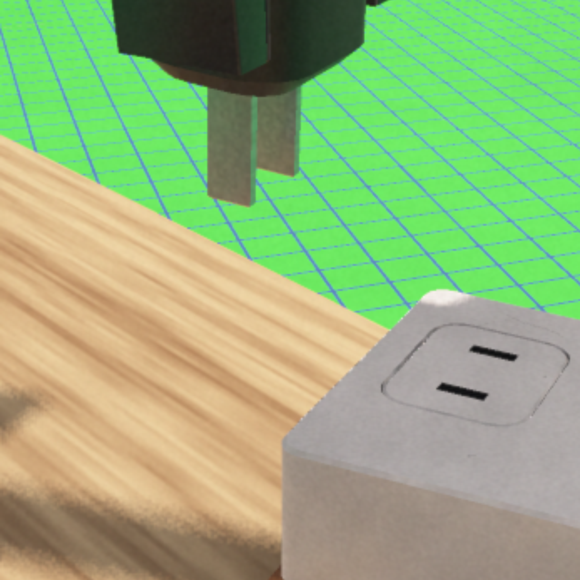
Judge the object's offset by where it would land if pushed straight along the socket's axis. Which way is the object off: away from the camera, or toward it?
away
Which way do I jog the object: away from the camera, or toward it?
toward
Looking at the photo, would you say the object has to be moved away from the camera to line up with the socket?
No
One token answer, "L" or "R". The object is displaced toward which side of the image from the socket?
L
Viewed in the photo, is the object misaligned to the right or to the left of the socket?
Left
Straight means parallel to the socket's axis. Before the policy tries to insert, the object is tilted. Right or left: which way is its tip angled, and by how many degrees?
Left, 2 degrees
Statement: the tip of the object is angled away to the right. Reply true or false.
false
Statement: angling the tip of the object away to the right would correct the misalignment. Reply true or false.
true
